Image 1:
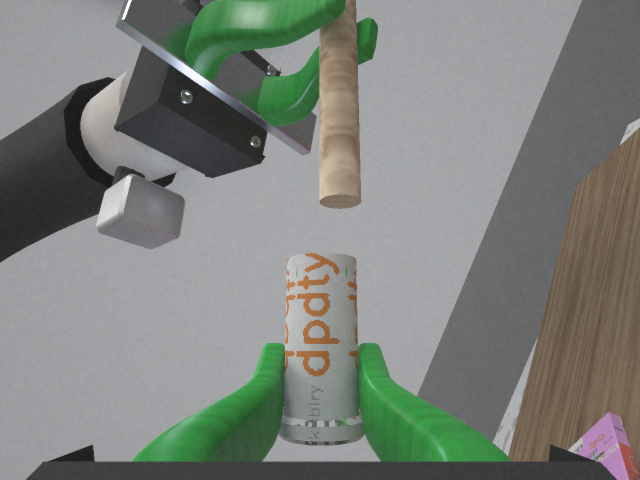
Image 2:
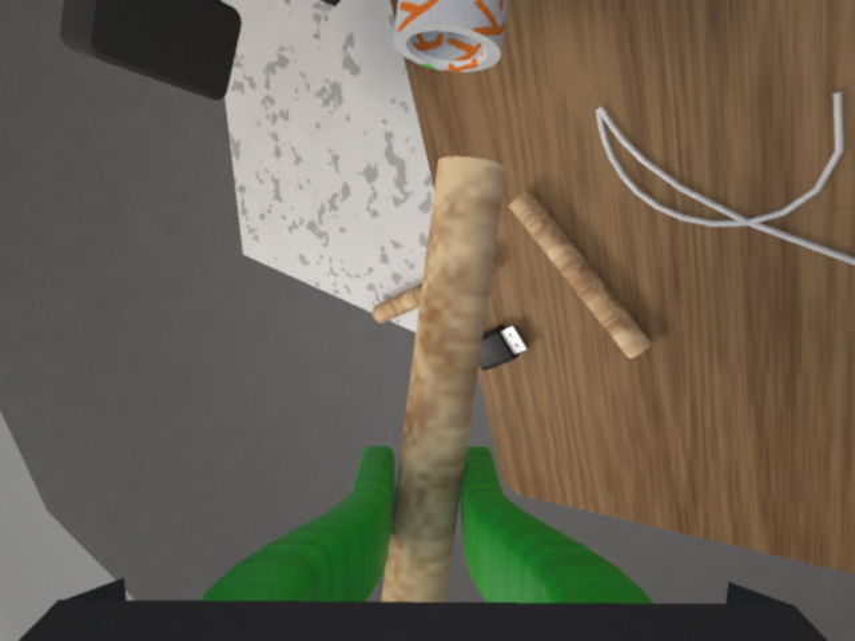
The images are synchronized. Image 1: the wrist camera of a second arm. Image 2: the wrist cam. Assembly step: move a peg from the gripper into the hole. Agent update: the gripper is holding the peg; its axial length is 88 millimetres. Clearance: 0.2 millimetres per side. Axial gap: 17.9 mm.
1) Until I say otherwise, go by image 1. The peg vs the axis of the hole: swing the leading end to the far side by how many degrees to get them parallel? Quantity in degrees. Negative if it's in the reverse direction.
0

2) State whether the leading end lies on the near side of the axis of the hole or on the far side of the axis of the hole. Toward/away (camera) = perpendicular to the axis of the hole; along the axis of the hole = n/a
Far side

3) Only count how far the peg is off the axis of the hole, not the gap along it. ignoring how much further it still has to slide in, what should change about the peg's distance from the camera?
make it closer
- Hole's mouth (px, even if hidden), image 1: x=321, y=260
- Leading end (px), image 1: x=340, y=201
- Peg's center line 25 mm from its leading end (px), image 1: x=339, y=123
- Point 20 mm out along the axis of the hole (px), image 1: x=321, y=188
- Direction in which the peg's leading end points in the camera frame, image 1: [0.00, 0.97, -0.25]
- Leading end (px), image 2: x=472, y=165
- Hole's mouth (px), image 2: x=446, y=50
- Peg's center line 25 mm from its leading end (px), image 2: x=452, y=308
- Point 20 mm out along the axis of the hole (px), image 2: x=431, y=171
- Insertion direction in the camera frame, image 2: [0.13, -0.99, -0.09]
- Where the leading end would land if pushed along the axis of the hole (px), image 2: x=486, y=58
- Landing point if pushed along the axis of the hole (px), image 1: x=341, y=263

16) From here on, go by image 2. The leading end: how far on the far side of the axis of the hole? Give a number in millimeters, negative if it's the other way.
1.3
